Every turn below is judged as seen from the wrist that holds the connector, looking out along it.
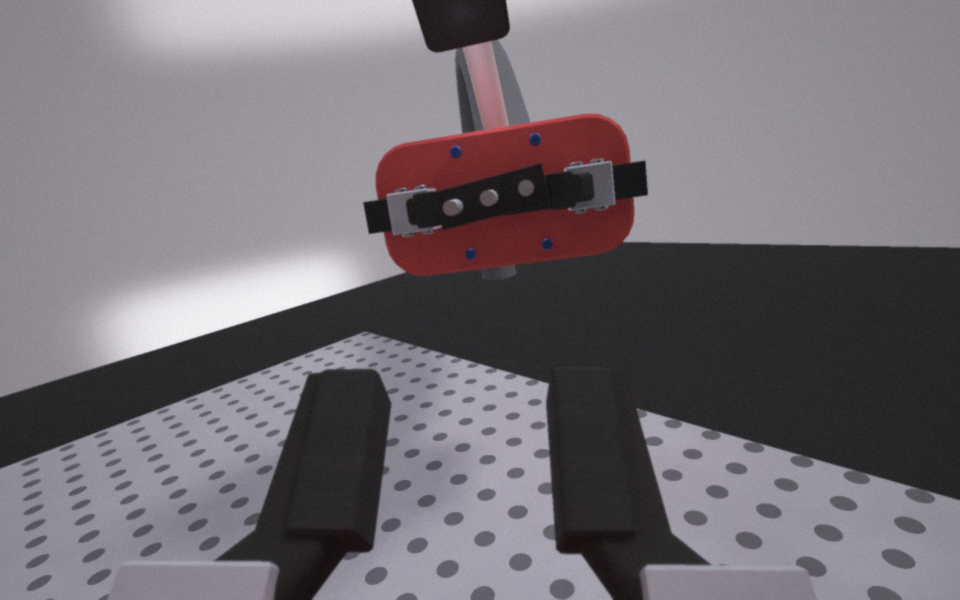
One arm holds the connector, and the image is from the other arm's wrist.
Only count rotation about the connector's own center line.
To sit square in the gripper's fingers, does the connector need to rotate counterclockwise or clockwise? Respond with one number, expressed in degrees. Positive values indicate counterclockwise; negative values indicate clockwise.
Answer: 6.5
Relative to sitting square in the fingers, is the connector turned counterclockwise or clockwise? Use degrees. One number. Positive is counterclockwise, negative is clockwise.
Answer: -6.5
